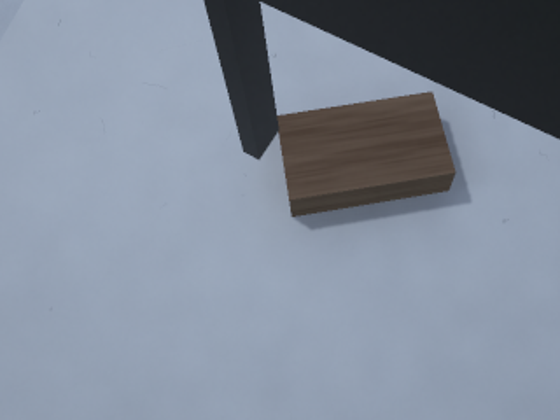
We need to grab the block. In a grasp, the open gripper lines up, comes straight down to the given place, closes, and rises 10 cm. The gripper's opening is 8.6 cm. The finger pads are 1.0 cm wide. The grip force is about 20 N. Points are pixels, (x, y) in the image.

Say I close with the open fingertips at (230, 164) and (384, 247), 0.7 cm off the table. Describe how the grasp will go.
It slips out as the fingers close.
